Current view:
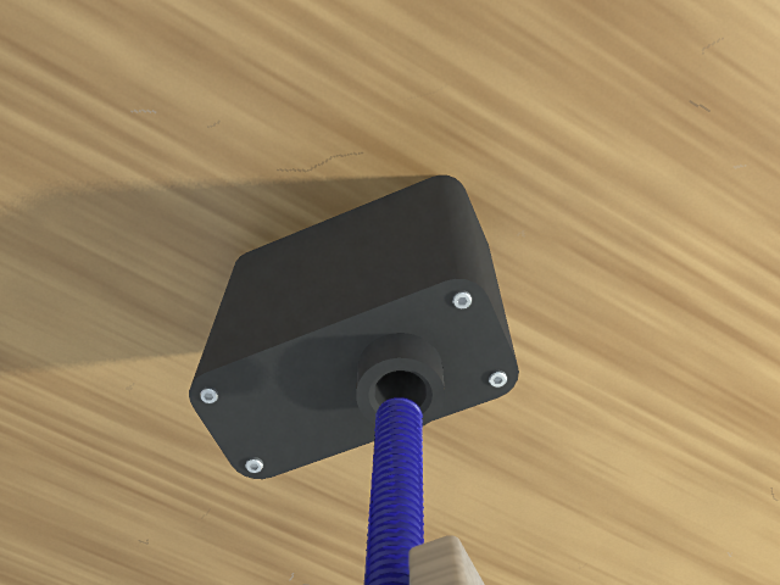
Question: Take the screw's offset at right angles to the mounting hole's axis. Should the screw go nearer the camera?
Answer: No
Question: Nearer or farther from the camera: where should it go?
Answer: farther
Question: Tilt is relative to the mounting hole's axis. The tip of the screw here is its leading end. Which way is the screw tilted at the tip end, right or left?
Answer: Right
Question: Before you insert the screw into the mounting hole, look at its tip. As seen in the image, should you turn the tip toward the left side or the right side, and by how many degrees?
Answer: The left side, 2 degrees
